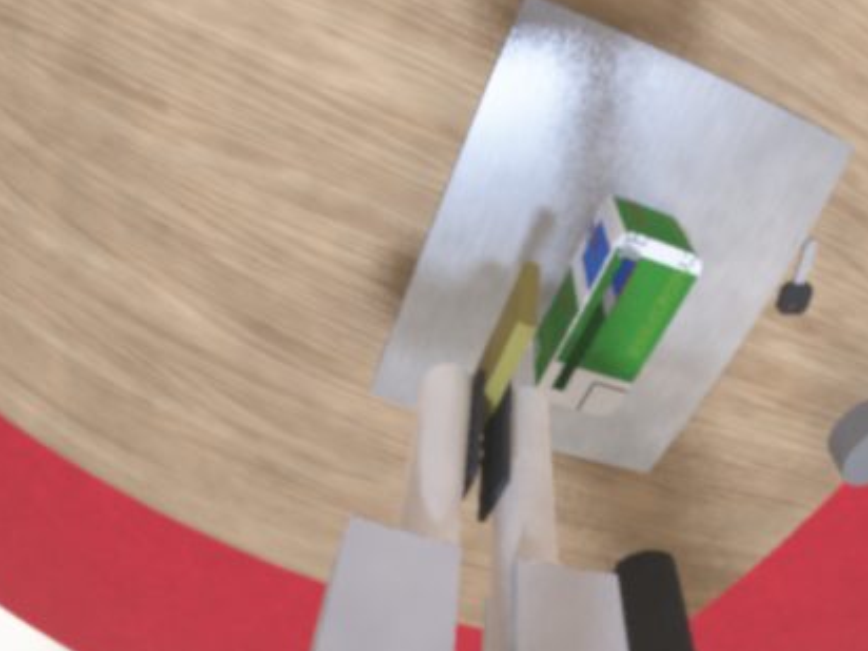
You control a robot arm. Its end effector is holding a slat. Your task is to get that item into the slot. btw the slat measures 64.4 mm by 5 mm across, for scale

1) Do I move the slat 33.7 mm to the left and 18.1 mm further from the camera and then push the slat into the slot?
No. That move goes the wrong way. Tilt the slat's rear end 4° to the right, pivoting on its leading end. Move the slat 33.7 mm to the right and 18.1 mm further from the camera. Then push it straight in.
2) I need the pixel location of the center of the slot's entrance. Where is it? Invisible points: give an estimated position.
[591, 330]
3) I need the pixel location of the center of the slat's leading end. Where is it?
[495, 343]
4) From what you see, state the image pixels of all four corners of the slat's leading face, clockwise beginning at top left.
[525, 259], [540, 265], [470, 412], [456, 408]
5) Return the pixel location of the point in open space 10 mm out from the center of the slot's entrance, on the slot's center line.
[594, 345]
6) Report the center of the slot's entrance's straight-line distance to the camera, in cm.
23.4 cm
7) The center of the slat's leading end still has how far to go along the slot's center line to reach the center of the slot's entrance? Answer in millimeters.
28.4 mm
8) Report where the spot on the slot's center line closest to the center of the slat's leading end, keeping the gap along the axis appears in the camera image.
[600, 377]
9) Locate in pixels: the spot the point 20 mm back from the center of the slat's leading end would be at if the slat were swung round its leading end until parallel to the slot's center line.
[493, 381]
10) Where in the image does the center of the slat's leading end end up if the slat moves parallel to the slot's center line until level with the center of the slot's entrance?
[497, 297]
